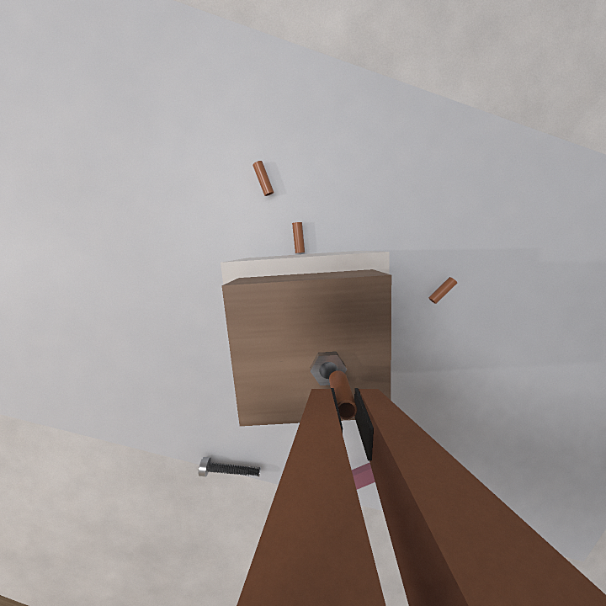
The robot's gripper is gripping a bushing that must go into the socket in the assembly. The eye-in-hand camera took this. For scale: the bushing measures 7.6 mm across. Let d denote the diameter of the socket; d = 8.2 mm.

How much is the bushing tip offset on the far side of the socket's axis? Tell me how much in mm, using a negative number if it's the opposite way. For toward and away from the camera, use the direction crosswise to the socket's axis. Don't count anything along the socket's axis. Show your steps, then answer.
Leading end at (337,378), socket at (328,370)
Gap along the axis ≈ 2.5 mm
Pushed straight in, it lands at (337,376)
Its miss has a component of 7.3 px away from the camera
Scale that way ≈ 2.09 px/mm
Offset = 7.3 / 2.09 = 3.5 mm
=> +3.5
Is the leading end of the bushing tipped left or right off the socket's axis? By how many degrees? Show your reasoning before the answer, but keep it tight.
Leading end at (337,378)
20 mm back along its center line: (345,405)
If it were straight, that would be at (345,405)
The difference has a component of 0.0 px right
At about 2.8 px/mm, that's 0.0 / 2.8 = 0.0 mm
Its back end leans asin(0.0 / 20) = 0° that way
=> 0°
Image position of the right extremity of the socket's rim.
(337,368)
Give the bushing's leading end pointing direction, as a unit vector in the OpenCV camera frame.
[0.00, -0.20, 0.98]
